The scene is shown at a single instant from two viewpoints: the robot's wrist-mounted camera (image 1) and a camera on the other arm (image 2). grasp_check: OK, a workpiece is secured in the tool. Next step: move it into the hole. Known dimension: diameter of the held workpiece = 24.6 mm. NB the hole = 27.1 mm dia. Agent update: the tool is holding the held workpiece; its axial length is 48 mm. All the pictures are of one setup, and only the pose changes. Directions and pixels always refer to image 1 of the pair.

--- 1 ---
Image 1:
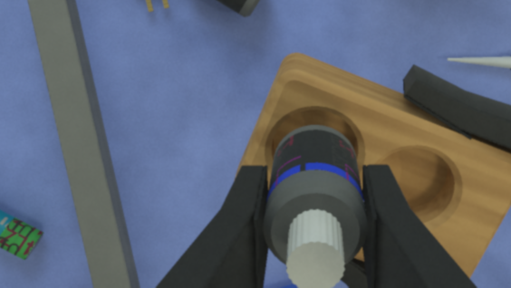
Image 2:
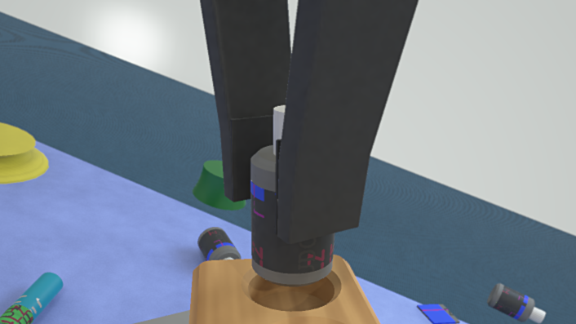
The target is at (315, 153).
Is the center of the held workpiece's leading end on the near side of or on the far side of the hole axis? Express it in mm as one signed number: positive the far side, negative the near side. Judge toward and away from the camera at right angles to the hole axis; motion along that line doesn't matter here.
0

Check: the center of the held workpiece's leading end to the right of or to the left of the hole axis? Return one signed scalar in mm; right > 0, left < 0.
0

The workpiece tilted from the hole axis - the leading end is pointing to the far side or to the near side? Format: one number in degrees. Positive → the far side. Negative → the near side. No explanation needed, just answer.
0
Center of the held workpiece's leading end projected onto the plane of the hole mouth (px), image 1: (315, 153)

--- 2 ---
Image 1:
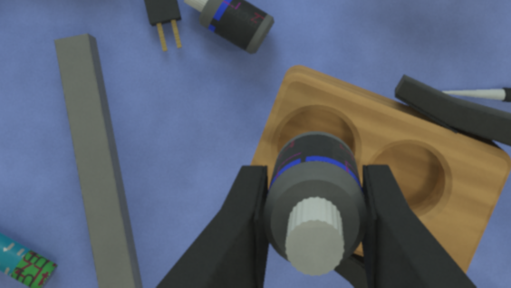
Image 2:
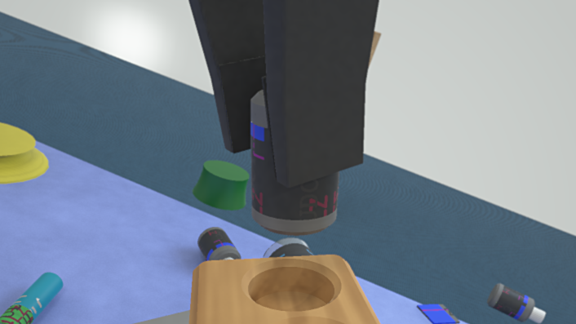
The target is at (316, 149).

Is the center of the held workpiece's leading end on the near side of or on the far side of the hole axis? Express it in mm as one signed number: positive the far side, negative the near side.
0

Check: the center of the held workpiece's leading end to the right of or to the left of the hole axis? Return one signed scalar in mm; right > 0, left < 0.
0

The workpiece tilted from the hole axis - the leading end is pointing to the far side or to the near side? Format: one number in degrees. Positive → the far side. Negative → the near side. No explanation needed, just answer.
0
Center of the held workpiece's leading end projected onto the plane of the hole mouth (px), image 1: (315, 148)

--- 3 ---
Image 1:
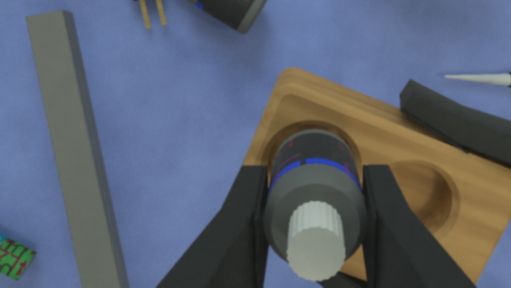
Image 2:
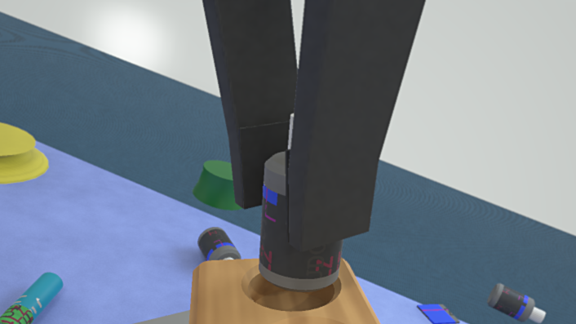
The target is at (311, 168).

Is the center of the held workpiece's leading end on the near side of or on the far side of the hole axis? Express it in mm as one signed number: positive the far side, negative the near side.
-2

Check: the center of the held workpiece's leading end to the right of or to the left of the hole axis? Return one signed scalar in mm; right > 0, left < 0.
1

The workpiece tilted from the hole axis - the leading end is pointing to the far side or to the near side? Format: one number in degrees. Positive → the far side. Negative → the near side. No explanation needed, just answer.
3
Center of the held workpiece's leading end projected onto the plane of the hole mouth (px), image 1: (314, 162)

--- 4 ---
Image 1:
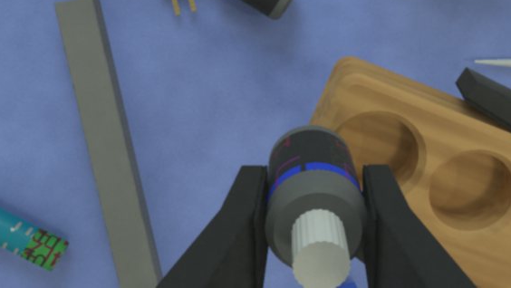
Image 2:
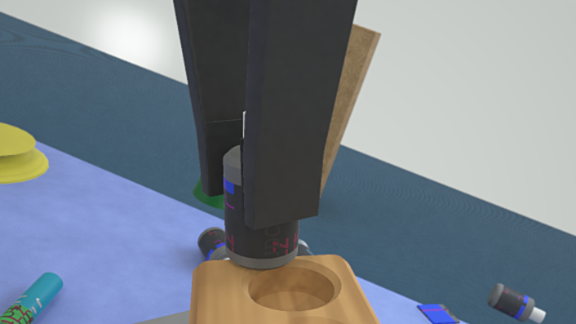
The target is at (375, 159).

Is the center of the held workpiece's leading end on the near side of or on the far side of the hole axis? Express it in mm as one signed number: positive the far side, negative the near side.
-3

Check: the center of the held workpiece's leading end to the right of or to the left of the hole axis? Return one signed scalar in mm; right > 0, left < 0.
-19

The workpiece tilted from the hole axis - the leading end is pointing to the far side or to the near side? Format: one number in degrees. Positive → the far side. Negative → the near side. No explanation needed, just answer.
0
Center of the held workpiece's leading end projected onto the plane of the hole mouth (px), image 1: (310, 160)

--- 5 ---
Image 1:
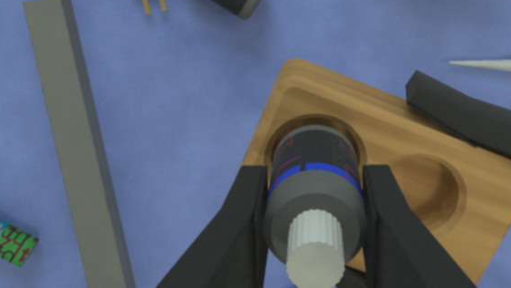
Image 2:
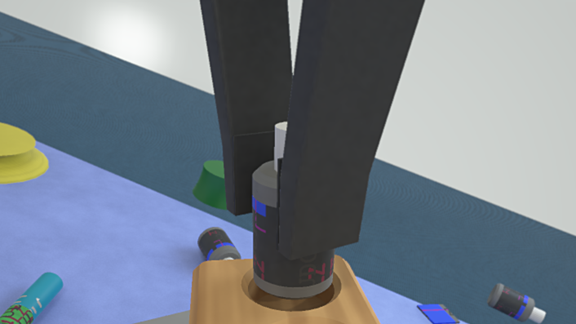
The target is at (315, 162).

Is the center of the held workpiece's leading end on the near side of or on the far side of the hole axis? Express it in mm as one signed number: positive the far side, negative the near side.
-1

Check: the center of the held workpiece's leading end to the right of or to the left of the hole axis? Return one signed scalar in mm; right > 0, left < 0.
0

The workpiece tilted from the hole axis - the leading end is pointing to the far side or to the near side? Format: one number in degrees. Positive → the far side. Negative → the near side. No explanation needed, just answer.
0
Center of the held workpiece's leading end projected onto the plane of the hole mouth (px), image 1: (315, 160)

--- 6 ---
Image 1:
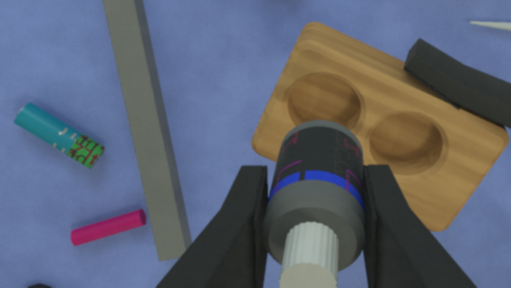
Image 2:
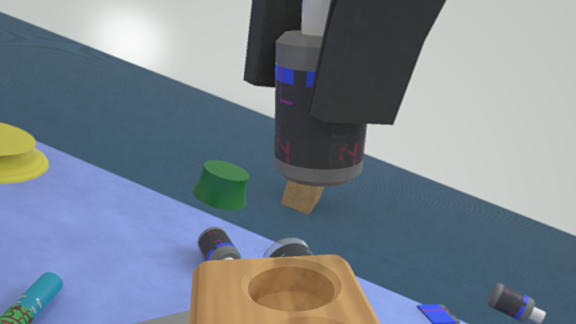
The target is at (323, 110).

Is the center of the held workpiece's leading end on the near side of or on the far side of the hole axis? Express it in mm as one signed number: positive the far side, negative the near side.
-6

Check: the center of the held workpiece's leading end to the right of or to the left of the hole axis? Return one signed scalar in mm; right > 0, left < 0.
2

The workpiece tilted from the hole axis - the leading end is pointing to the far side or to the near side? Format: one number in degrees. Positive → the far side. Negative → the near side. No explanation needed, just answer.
-1
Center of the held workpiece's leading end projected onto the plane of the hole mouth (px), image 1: (331, 96)
